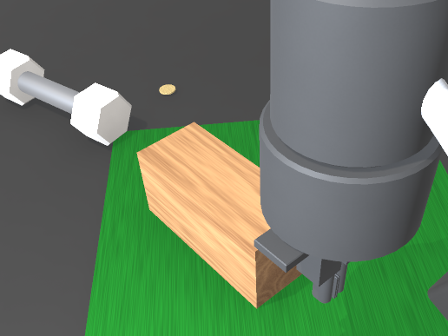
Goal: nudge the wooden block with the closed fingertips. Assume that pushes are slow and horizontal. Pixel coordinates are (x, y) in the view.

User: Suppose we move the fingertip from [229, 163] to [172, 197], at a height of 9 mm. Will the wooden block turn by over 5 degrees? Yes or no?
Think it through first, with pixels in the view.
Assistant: In the view, it goes mostly left.
The center of mass is at [223, 208]. Projected to the push's height, it's at [224, 228].
The push's line passes above the center of mass.
Pushing left, above the center of mass, turns it counterclockwise.
Answer: Yes
